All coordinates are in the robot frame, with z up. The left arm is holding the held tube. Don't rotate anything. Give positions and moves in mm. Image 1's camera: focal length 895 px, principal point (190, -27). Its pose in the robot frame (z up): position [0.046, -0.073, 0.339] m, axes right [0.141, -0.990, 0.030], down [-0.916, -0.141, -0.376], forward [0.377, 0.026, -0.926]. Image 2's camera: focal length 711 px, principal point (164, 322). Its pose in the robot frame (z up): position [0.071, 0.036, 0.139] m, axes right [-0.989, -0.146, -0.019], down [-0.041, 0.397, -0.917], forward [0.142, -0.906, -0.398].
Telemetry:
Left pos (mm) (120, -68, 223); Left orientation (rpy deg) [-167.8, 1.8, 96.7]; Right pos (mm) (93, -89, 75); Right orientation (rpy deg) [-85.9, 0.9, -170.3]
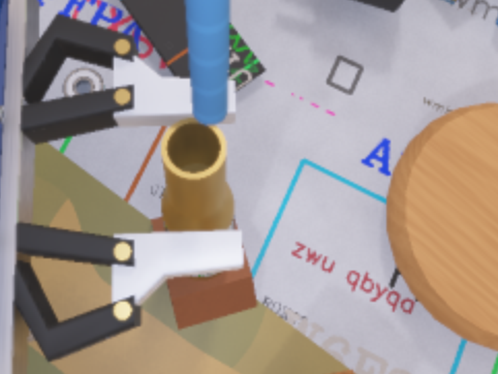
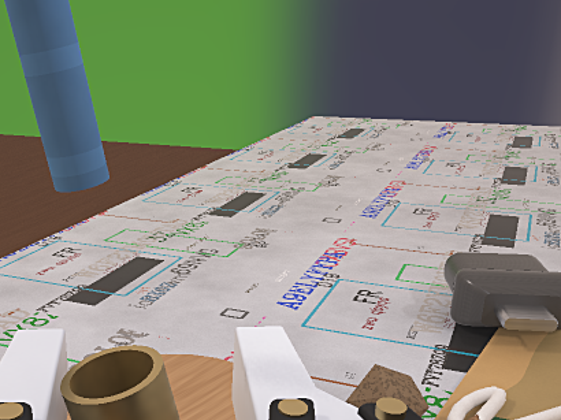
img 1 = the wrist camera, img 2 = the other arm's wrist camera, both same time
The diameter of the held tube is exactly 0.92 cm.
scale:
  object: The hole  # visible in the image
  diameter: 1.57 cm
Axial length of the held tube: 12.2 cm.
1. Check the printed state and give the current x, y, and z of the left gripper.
(120, -68, 223)
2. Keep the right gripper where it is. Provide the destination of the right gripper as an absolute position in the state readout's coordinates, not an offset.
(93, -89, 75)
